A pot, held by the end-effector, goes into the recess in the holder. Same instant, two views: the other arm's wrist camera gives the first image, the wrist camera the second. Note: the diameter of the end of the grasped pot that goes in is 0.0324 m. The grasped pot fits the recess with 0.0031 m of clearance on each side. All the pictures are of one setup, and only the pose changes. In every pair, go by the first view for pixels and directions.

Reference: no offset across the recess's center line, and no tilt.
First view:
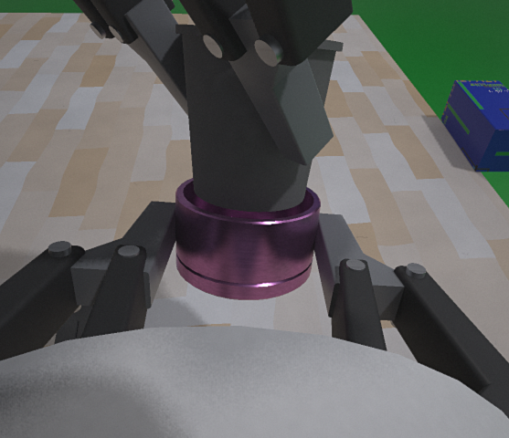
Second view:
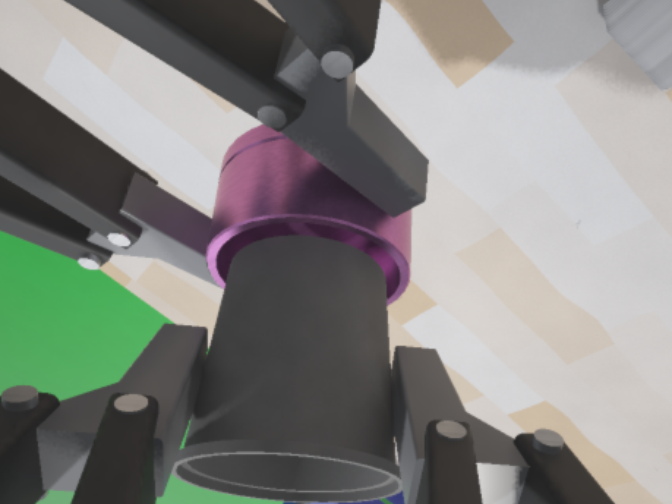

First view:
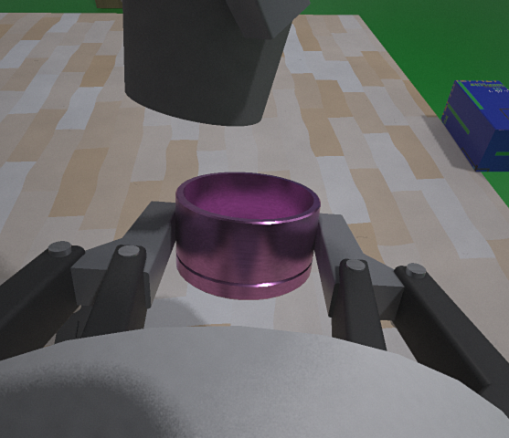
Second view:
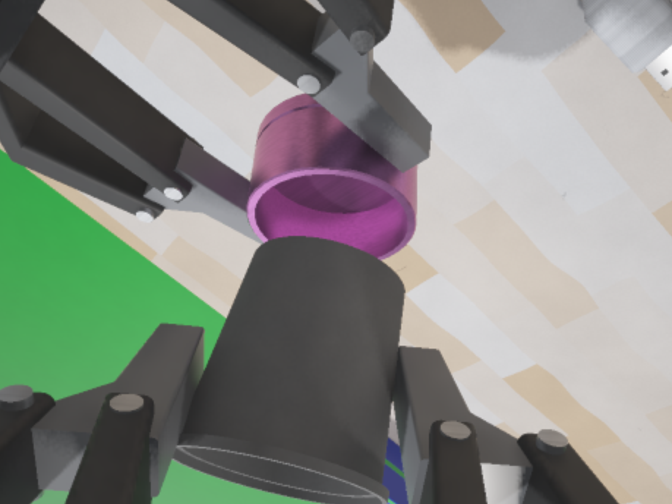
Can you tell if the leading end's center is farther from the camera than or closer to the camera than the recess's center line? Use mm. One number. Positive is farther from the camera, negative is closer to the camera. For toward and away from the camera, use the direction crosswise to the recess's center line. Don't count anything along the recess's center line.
-10
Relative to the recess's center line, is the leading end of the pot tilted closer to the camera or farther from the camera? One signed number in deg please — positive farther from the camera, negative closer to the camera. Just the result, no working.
6
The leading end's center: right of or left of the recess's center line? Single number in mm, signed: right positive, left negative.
-15
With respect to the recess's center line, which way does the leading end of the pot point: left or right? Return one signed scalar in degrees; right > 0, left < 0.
-8
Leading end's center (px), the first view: (196, 102)
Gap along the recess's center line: 26 mm

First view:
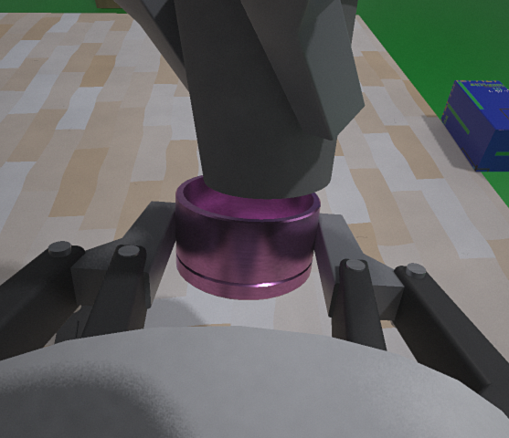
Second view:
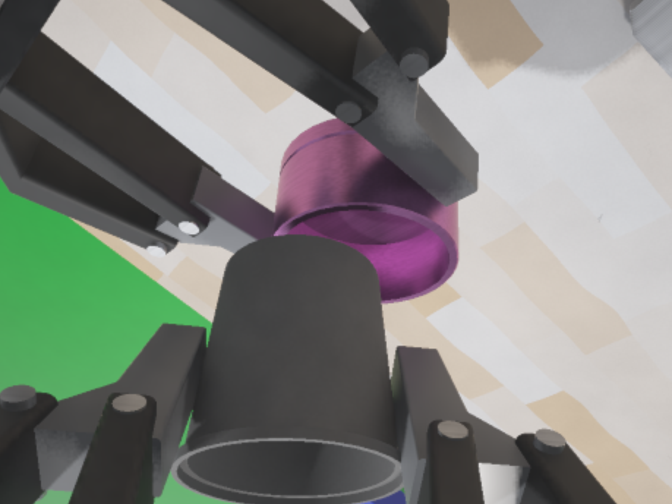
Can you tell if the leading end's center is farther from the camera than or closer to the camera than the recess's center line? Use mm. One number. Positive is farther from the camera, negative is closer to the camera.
-14
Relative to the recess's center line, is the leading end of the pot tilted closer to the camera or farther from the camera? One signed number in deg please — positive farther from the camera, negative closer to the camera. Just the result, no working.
1
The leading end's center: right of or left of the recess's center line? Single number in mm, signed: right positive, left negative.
5
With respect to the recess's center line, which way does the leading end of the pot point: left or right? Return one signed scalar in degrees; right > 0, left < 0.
5
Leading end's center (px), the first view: (267, 176)
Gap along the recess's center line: 10 mm

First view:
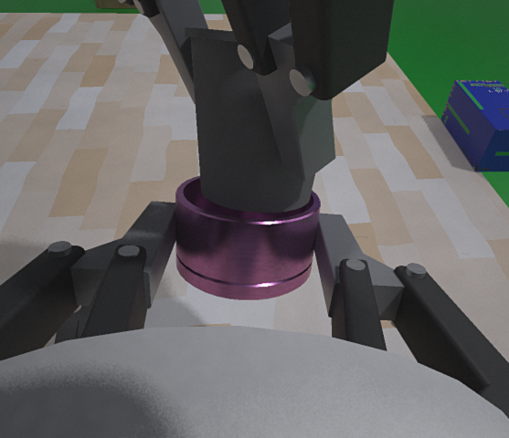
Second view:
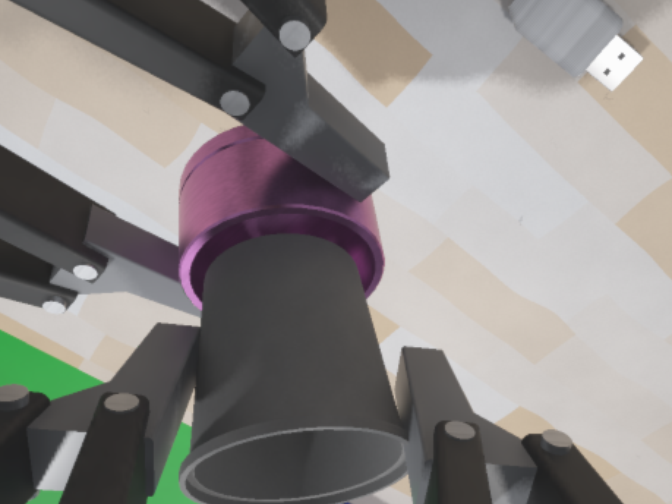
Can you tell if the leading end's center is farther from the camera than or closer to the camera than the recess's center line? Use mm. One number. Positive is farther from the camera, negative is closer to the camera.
1
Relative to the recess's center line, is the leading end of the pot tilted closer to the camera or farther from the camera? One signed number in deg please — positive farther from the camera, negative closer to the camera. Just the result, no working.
0
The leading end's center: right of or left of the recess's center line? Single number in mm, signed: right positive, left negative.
2
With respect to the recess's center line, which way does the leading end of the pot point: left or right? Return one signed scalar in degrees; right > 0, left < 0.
0
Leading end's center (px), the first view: (256, 191)
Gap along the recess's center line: 0 mm
